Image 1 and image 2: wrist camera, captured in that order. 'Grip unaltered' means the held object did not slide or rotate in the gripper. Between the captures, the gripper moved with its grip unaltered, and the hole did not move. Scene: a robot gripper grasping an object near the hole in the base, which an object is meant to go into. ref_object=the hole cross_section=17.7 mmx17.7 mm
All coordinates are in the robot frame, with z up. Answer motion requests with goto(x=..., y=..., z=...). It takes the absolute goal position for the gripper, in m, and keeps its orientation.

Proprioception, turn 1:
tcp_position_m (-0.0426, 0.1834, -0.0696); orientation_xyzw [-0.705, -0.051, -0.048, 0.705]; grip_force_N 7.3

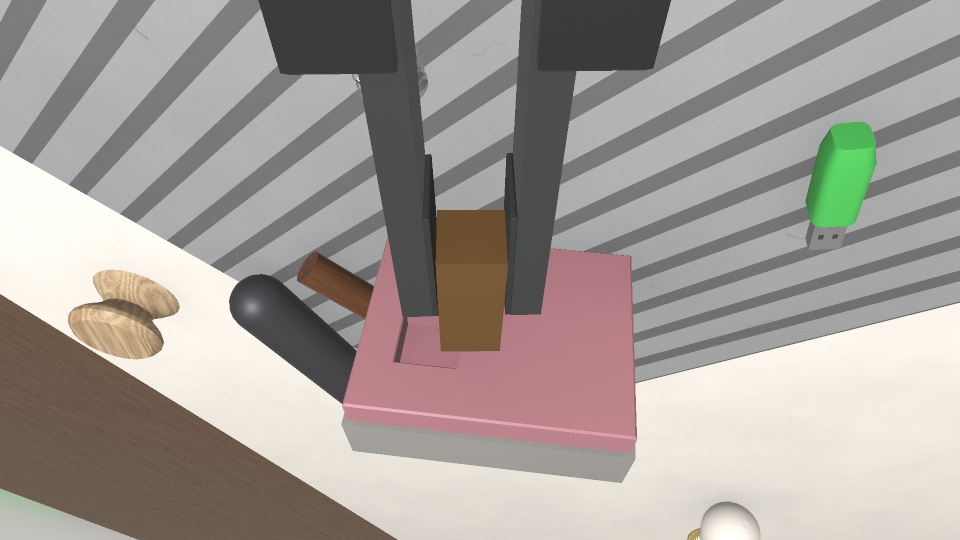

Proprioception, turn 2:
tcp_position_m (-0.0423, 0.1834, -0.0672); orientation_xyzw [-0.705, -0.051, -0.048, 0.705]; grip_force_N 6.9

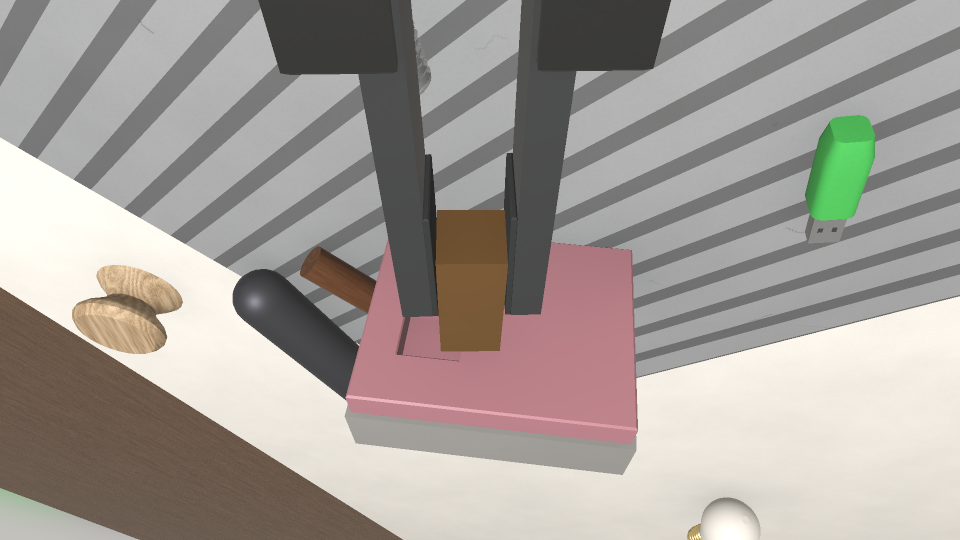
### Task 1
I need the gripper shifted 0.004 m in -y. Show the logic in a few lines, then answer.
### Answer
Now at (-0.0423, 0.1834, -0.0672)
Move by (0.0000, -0.0040, 0.0000)
x: -0.0423 + 0.0000 = -0.0423
y: 0.1834 - 0.0040 = 0.1794
z: -0.0672 + 0.0000 = -0.0672
Answer: goto(x=-0.0423, y=0.1794, z=-0.0672)
